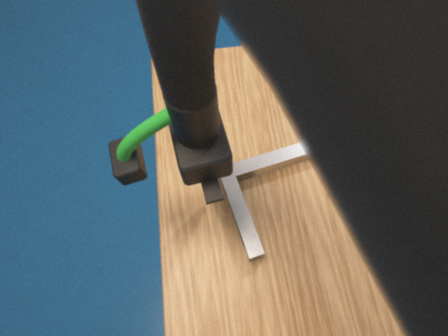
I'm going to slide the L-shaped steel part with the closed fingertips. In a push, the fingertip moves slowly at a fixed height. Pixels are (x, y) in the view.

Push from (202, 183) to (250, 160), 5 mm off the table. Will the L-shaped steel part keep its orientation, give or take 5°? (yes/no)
no
